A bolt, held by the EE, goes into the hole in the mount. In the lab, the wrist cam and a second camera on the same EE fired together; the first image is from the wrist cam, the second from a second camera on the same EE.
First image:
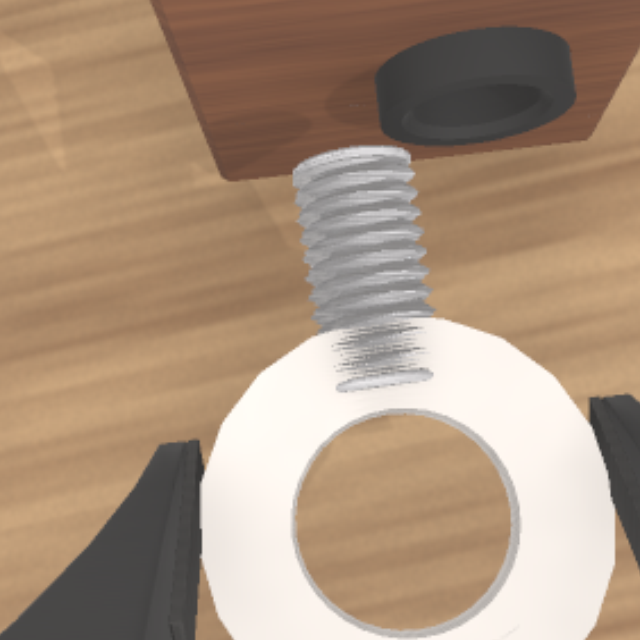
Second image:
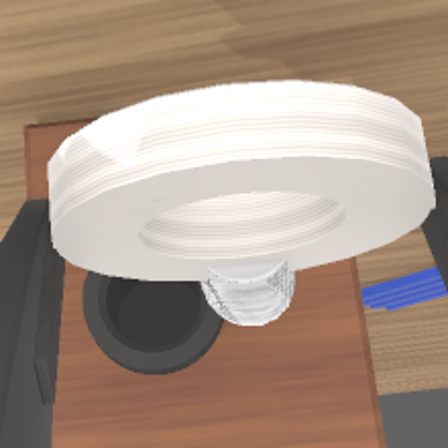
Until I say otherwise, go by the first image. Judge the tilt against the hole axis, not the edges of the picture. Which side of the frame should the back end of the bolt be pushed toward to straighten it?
Left
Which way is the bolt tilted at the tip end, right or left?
Left
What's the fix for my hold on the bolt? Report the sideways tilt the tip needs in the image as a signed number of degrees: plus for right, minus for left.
2°
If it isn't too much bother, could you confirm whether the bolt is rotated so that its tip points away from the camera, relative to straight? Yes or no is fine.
No
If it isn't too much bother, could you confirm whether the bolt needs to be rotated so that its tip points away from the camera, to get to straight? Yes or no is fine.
Yes
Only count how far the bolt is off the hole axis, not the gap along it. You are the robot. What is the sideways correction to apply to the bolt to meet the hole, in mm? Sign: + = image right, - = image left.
+10.5 mm
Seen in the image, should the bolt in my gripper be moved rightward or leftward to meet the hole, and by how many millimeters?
Rightward, 10.5 mm
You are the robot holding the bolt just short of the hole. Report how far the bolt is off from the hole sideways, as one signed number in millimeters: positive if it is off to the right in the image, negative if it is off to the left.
-10.5 mm
